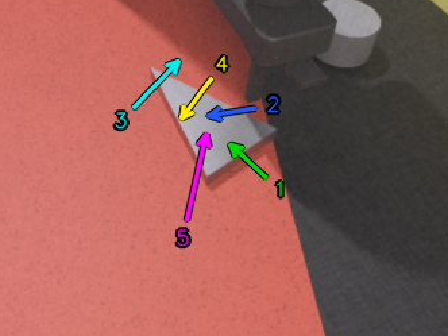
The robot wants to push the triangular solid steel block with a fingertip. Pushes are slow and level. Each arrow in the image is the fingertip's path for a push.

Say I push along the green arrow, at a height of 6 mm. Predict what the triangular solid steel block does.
It slides along with almost no turn.
